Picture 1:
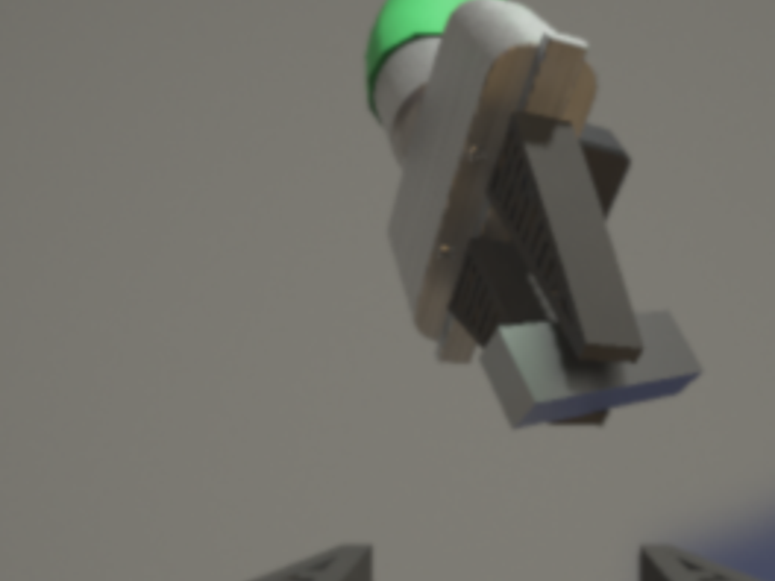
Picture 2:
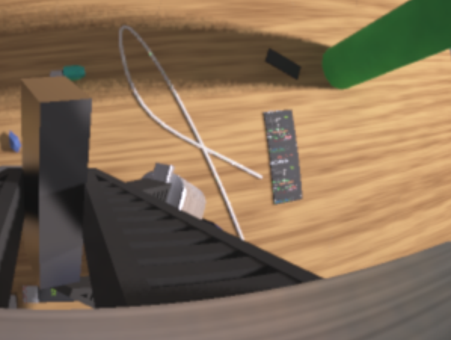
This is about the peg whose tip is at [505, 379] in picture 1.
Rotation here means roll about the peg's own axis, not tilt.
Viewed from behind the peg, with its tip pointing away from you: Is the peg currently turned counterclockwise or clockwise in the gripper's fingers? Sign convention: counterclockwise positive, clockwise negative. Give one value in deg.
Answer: 16
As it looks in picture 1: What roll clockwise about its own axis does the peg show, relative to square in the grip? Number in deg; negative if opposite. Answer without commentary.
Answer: 16
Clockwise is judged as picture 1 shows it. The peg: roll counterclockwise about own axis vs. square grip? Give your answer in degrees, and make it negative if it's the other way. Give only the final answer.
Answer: -16
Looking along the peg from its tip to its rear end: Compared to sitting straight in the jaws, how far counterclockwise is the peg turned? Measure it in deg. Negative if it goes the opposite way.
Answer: -16
